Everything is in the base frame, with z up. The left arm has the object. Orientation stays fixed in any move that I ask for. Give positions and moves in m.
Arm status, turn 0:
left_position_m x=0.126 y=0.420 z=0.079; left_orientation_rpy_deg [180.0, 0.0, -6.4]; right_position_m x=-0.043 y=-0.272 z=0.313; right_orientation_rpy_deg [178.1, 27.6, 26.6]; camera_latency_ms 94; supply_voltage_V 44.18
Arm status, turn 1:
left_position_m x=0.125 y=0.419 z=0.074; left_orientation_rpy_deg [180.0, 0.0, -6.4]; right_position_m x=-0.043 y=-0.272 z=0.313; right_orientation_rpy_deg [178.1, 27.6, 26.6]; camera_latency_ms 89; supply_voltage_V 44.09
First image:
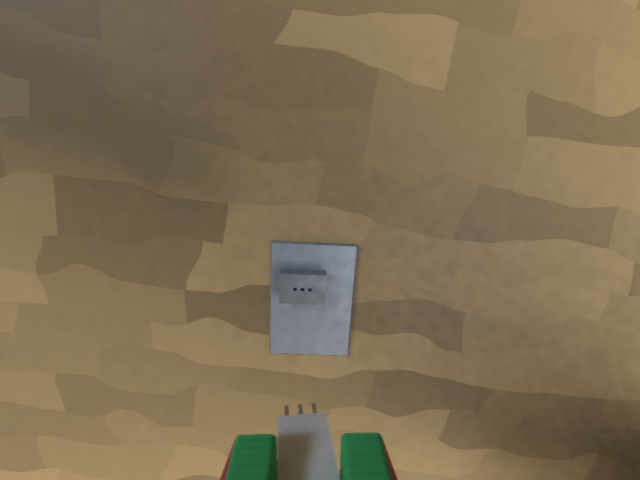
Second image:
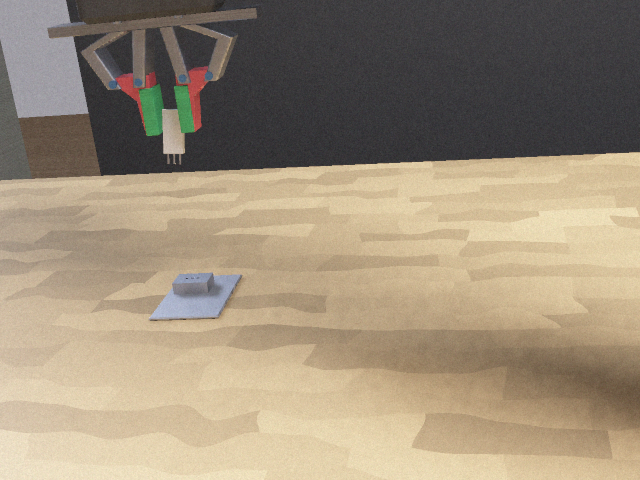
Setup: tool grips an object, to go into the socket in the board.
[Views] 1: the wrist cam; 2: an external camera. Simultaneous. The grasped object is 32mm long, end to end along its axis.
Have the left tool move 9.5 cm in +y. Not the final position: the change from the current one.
x=0.000 y=0.095 z=0.000
